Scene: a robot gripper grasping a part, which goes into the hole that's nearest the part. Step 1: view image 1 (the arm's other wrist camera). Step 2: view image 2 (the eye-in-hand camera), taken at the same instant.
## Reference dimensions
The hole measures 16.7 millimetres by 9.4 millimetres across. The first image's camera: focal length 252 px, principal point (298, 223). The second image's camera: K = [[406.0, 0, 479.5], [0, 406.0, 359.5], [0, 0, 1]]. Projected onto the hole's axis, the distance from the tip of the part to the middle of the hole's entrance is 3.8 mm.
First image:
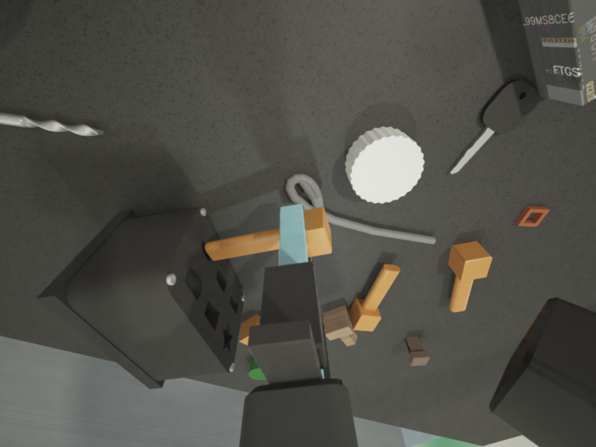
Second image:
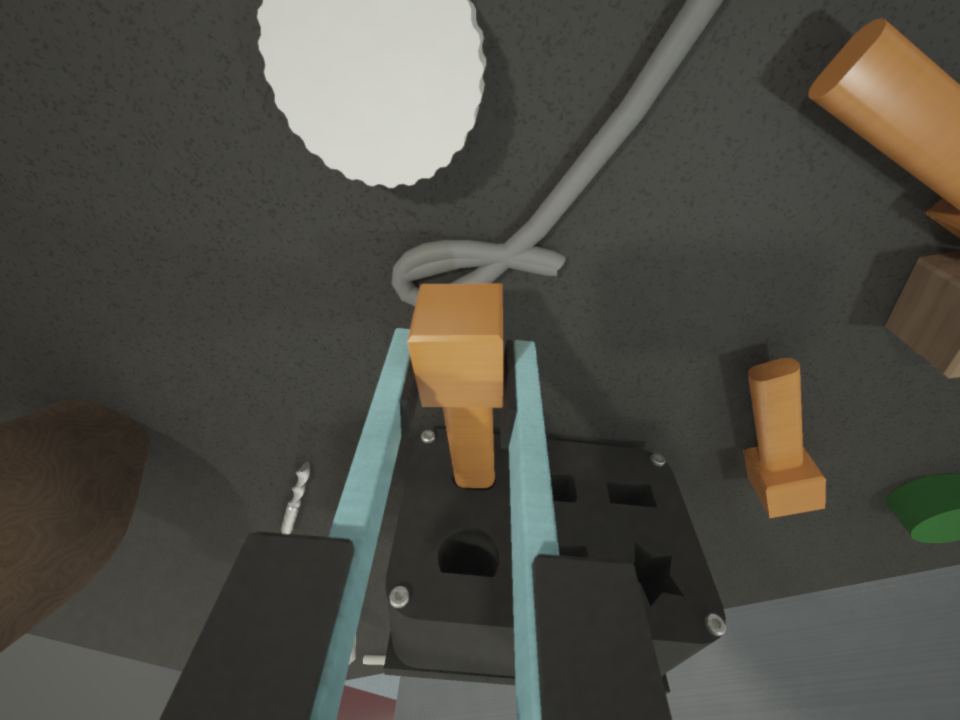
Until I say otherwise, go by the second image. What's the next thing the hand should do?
Swing the part's back end 7 deg right and 7 deg away from the camera, pivoting on its leading end. Shift the part 2.4 mm away from the camera. Then slide it straight in.
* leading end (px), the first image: (211, 251)
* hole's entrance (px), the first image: (206, 249)
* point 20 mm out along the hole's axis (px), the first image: (234, 245)
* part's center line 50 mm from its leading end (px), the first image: (277, 238)
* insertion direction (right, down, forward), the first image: [-0.99, 0.15, 0.06]
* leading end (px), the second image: (474, 478)
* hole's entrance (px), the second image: (473, 478)
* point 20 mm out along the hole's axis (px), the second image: (478, 447)
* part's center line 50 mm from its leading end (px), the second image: (466, 396)
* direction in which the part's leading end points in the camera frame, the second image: [0.04, 0.69, 0.72]
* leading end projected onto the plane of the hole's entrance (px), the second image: (473, 483)
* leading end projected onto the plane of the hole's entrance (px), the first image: (205, 252)
